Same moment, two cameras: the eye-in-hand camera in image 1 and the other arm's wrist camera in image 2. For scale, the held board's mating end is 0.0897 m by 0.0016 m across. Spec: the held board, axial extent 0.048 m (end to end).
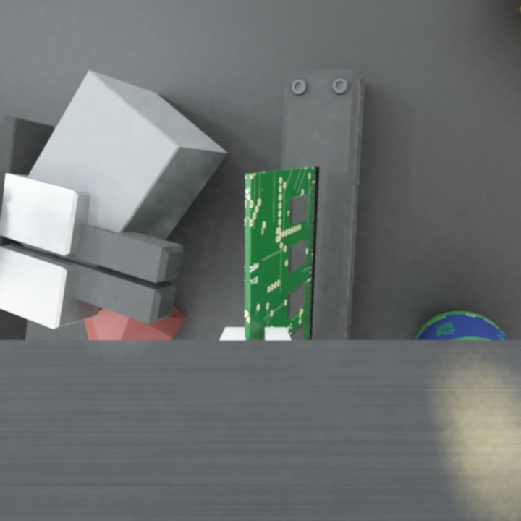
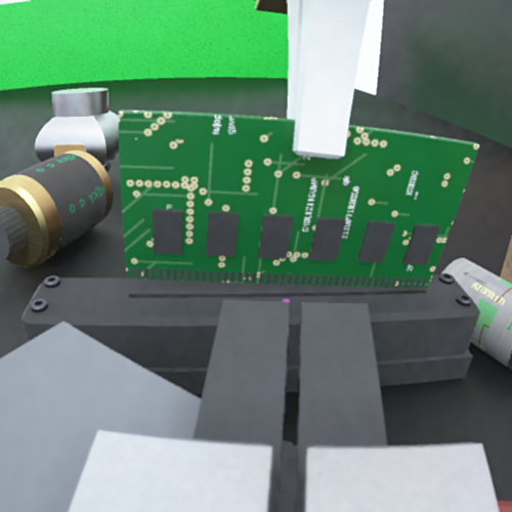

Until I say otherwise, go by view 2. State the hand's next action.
Swing the held board's rear end 5° left and 9° away from the camera, pivoting on its leading end. Then slide it straight in.
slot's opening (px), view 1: (310, 297)
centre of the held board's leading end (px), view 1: (308, 300)
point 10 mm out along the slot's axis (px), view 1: (306, 305)
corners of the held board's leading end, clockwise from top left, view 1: (310, 173), (315, 174), (306, 413), (302, 412)
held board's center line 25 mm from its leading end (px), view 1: (281, 324)
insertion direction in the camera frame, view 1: [0.27, -0.16, 0.95]
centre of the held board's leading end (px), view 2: (285, 283)
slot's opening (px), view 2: (284, 294)
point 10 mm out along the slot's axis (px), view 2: (286, 264)
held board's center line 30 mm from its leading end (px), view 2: (301, 190)
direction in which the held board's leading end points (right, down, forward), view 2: [-0.10, 0.80, 0.59]
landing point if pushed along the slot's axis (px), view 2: (284, 295)
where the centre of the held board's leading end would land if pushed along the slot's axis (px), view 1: (310, 297)

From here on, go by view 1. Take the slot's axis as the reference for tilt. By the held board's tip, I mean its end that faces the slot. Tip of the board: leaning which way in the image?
Right
